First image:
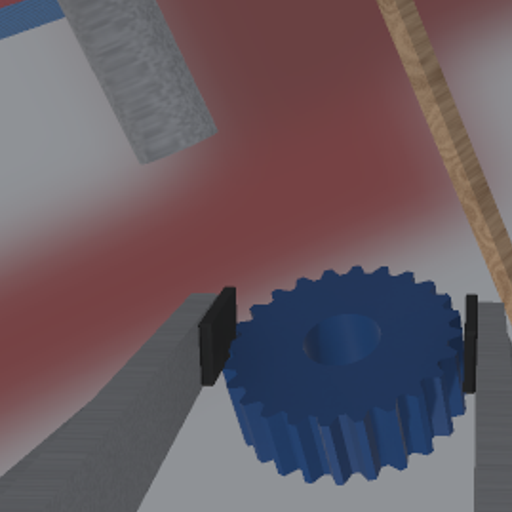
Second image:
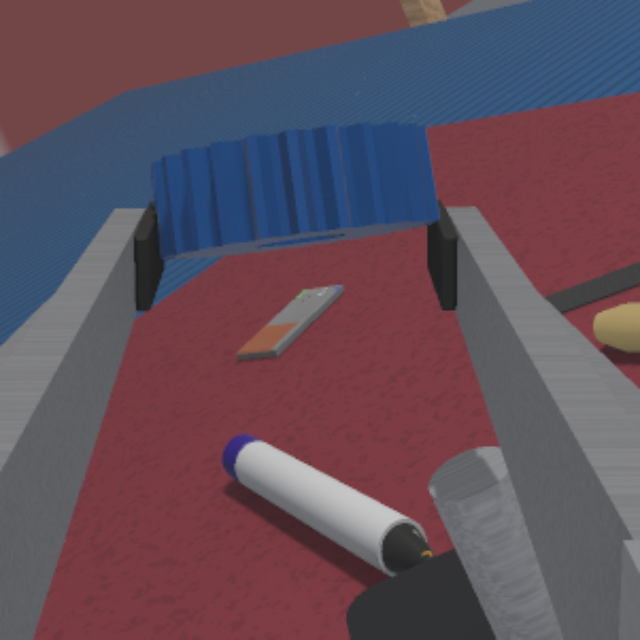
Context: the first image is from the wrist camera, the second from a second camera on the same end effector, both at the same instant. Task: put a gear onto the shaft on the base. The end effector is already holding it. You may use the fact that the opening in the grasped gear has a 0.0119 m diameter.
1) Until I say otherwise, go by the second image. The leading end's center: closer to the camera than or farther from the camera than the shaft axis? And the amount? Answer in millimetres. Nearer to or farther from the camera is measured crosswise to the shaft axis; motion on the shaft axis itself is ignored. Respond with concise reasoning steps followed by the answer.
The second image: leading end at (300, 240), shaft at (469, 473)
The first image: leading end at (342, 339), shaft at (179, 147)
Let g be the gap along the axis, d the offset away from the second image's camera, and s the offset to the right in the second image
s ≈ -7.5 mm
In the second image it looks 34.4 mm out along the axis: 0.88 g + 0.47 d + 0.01 s = 34.4
In the first image it looks 35.7 mm out along the axis: 1.0 g - 0.07 d - 0.03 s = 35.7
Solving: g = 35.9 mm, d = 6.1 mm
=> 6.1 mm farther

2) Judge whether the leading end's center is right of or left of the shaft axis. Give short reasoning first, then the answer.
Leading end at (300, 240), shaft at (469, 473)
Gap along the axis ≈ 36.0 mm
Pushed straight on, it lands at (409, 476)
Its miss has a component of 56.5 px left
Scale that way ≈ 7.56 px/mm
Offset = 56.5 / 7.56 = 7.5 mm
=> Left

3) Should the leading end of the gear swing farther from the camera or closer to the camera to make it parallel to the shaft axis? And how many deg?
19° farther

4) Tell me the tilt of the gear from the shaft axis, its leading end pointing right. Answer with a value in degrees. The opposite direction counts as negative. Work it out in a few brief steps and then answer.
Leading end at (300, 240)
10 mm back along its center line: (290, 165)
If it were straight, that would be at (269, 172)
The difference has a component of 22.0 px right
At about 7.66 px/mm, that's 22.0 / 7.66 = 2.9 mm
Its rear end leans asin(2.9 / 10) = 17° that way, so its leading end points left
=> -17

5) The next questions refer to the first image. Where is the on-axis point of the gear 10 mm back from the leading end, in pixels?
(353, 386)

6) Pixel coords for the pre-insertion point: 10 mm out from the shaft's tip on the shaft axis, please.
(211, 212)

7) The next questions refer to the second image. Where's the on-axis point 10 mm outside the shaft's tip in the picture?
(439, 406)

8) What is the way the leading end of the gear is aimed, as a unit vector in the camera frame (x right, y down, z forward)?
[0.13, 0.97, -0.19]

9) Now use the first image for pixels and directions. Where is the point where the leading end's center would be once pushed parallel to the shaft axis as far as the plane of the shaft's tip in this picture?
(239, 120)
